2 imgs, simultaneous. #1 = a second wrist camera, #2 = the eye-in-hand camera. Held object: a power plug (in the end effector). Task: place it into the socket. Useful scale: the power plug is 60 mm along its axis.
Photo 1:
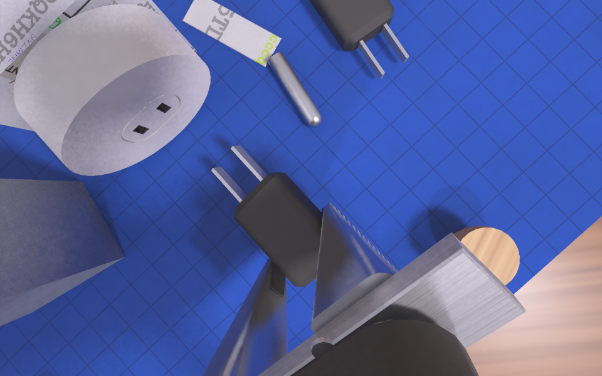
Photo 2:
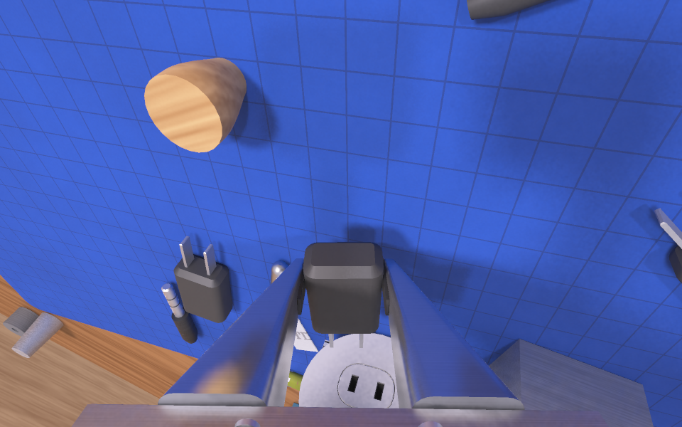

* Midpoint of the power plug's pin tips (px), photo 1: (225, 157)
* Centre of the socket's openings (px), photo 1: (152, 119)
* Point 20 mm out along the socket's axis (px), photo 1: (185, 155)
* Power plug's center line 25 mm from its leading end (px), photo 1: (266, 202)
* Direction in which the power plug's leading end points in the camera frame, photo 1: [-0.67, -0.73, 0.08]
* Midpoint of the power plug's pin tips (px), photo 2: (346, 341)
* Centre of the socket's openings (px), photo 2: (366, 387)
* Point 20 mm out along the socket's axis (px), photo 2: (367, 367)
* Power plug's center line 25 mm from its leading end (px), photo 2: (345, 310)
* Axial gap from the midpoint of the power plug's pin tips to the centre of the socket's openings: 30.4 mm
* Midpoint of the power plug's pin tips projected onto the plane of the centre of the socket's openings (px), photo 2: (347, 373)
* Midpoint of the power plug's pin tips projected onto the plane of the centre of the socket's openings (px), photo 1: (175, 103)
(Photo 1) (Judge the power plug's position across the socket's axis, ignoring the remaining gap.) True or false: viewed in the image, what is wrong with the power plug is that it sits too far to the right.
True
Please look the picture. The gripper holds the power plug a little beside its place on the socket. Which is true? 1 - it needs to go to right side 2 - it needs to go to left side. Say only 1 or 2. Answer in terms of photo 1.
2
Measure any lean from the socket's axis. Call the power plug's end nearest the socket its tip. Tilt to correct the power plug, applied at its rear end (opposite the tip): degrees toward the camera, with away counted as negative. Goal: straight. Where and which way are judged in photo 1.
-2.3°
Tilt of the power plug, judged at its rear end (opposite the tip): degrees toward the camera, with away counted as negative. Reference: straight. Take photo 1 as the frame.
2.3°
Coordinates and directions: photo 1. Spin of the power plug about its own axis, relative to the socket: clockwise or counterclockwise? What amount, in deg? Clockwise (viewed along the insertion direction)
15.9 degrees counterclockwise
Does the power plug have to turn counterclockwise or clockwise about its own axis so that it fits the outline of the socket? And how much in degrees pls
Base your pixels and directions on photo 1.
15.9 degrees clockwise
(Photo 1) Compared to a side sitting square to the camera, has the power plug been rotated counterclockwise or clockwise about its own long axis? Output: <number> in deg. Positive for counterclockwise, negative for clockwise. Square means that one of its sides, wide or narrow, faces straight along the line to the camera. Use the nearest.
23.9
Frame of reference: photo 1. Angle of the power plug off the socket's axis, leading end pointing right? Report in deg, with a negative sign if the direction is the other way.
0.4
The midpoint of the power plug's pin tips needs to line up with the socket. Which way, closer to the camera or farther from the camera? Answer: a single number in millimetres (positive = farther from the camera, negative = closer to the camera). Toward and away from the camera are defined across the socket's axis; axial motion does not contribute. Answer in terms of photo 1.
-2.0
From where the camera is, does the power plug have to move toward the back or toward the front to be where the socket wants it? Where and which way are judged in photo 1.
front
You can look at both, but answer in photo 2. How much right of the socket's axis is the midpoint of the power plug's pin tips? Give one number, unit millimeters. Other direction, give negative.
-9.4
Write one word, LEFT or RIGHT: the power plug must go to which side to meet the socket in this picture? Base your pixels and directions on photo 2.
RIGHT
